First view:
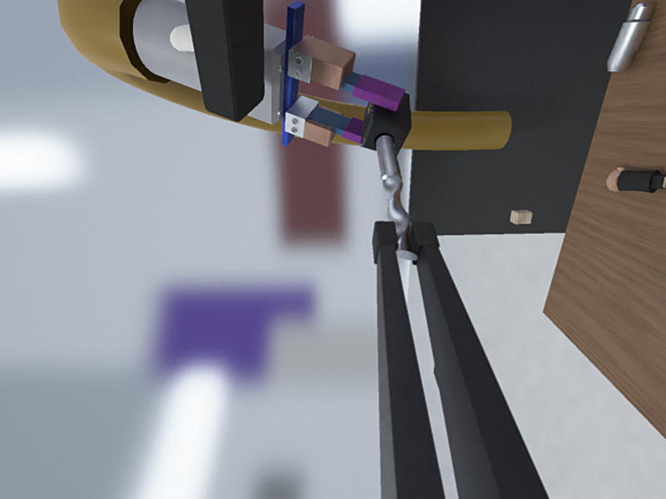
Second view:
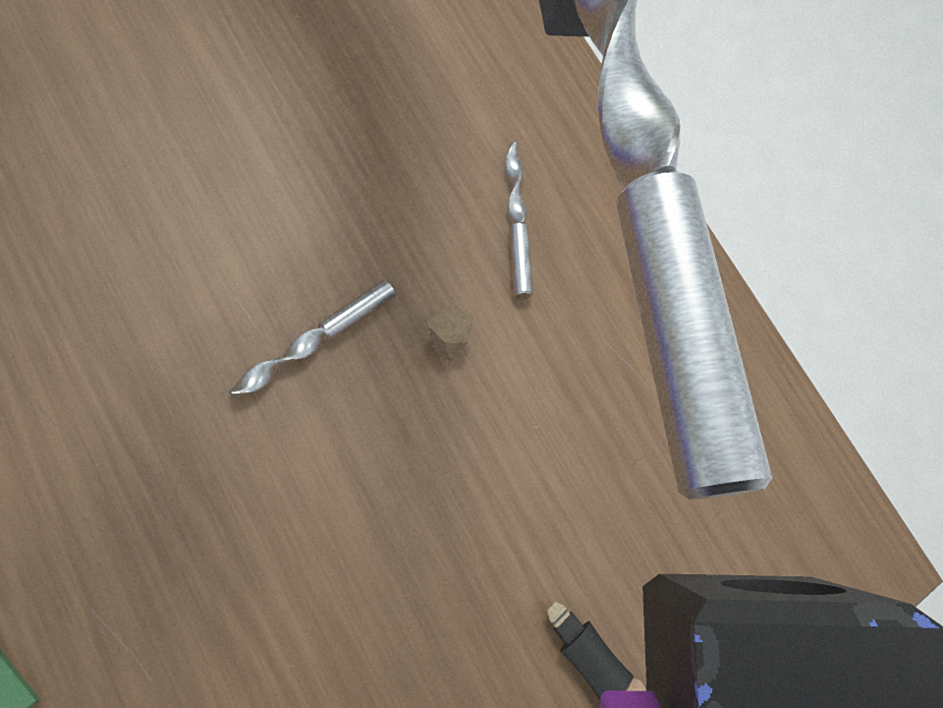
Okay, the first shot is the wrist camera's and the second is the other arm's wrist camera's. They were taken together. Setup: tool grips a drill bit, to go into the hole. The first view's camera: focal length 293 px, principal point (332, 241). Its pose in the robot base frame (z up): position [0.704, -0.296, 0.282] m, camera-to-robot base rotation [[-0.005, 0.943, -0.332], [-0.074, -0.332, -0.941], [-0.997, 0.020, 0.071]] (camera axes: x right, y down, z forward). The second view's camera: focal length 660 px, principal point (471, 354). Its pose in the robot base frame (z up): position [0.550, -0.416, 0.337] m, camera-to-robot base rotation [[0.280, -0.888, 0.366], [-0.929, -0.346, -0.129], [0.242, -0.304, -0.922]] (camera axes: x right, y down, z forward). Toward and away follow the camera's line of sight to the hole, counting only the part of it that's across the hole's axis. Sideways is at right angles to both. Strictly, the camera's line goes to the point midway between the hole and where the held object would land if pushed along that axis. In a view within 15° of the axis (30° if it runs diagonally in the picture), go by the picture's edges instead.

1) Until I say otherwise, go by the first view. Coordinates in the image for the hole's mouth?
(384, 141)

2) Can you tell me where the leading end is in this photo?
(384, 142)

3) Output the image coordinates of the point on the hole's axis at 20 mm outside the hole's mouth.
(383, 159)

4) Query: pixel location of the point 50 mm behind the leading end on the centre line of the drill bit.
(393, 186)

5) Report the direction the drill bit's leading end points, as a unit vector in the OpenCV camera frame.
[0.03, -0.72, 0.69]

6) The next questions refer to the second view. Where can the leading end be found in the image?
(726, 494)

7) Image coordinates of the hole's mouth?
(780, 586)

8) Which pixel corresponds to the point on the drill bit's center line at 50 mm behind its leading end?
(647, 162)

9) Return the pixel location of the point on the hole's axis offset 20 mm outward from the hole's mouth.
(768, 430)

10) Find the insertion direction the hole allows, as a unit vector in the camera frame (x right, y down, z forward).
[-0.01, 0.98, -0.21]

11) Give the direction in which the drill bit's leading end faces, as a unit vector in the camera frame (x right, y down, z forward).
[0.13, 0.95, -0.29]

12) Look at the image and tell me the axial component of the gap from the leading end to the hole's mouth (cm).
1.15 cm

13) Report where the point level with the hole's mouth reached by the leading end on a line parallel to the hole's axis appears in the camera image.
(732, 587)

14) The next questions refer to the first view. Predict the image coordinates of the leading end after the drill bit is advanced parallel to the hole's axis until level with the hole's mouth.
(384, 132)

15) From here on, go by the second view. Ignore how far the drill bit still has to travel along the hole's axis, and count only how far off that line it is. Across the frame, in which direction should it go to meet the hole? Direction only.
right

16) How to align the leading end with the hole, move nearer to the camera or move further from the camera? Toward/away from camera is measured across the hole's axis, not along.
Further

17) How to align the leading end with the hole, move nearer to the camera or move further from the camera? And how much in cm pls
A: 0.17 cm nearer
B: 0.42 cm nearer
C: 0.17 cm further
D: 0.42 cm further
D
